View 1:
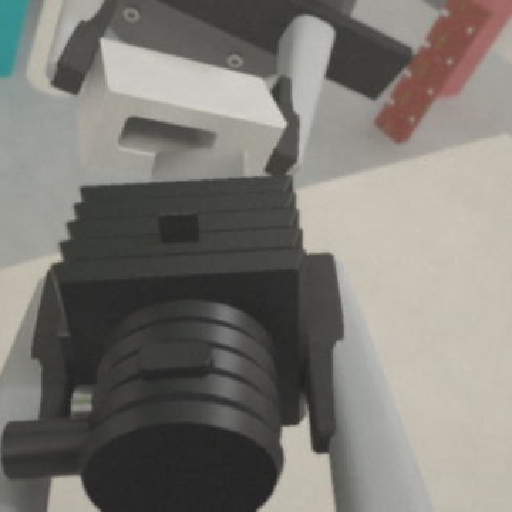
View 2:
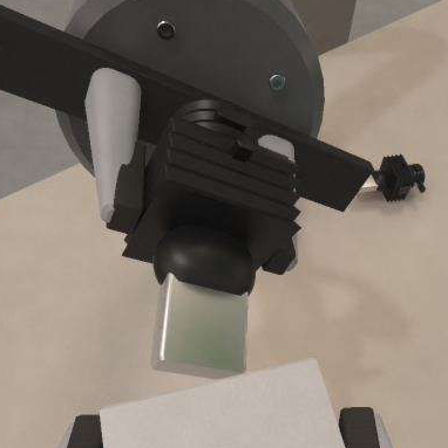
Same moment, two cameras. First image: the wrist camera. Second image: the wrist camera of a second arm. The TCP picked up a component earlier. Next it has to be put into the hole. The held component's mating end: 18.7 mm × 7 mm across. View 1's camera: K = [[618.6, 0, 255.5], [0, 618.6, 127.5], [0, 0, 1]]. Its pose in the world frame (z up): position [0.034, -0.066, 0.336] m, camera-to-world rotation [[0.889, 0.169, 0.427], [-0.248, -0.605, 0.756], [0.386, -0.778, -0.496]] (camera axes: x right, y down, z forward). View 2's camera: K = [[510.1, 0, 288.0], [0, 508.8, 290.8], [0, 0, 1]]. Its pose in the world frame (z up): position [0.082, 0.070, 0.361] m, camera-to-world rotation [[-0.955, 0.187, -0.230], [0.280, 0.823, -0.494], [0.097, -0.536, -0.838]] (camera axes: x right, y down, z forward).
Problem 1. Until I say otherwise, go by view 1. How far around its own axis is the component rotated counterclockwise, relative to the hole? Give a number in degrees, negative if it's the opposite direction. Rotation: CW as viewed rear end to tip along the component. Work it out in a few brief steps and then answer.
Across its tip, its midline runs from x=158, y=165 to x=245, y=160
Matched to the hole, that would run from x=160, y=149 to x=241, y=176
So it's rolled about 25° counterclockwise
Final answer: 25
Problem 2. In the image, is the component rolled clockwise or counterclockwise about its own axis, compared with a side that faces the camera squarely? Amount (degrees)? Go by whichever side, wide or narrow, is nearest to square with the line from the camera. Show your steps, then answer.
Across its tip, its midline runs from x=158, y=165 to x=245, y=160
Square to the camera, that would run from x=157, y=160 to x=244, y=165
So it's rolled about 8° counterclockwise
Final answer: 8° counterclockwise
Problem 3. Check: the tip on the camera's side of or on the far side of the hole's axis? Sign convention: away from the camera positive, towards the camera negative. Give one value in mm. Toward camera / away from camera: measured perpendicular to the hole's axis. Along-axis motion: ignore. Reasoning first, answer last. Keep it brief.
View 1: tip at x=201, y=163, hole at x=168, y=140
View 2: tip at x=198, y=371, hole at x=235, y=389
Let g be the gap along the axis, d the offset away from view 1's camera, and s the offset to the right in view 1
s ≈ 5.2 mm
In view 1 it looks 6.2 mm out along the axis: 0.6 g + 0.8 d - 0.03 s = 6.2
In view 2 it looks 5.5 mm out along the axis: 0.95 g - 0.24 d + 0.18 s = 5.5
Solving: g = 5.7 mm, d = 3.7 mm
Final answer: 3.7
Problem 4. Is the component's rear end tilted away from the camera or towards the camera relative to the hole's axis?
Towards
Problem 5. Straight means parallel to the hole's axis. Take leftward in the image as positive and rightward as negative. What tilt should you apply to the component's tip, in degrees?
12°
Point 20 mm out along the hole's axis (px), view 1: x=185, y=204
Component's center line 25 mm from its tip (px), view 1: x=196, y=240
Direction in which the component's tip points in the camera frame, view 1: [-0.04, -0.47, 0.88]
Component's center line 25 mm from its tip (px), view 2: x=206, y=264
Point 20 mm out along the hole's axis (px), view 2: x=214, y=303
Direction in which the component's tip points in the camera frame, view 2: [0.01, 0.89, -0.46]
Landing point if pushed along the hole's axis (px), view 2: x=204, y=397
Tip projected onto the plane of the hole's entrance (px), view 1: x=196, y=146
